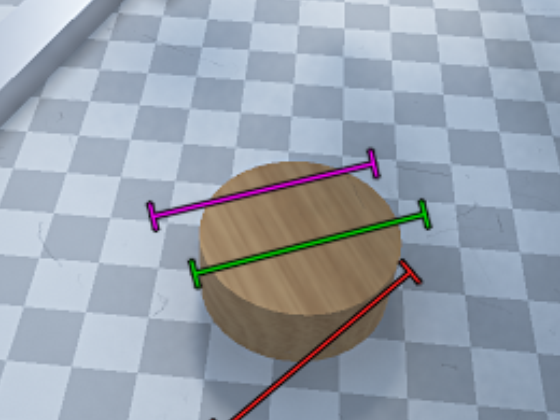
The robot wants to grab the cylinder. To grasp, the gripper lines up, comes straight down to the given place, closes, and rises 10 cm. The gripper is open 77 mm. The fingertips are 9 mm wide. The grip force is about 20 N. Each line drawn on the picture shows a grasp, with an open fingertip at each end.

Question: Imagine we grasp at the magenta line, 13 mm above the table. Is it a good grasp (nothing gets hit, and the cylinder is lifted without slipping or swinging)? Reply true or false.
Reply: false
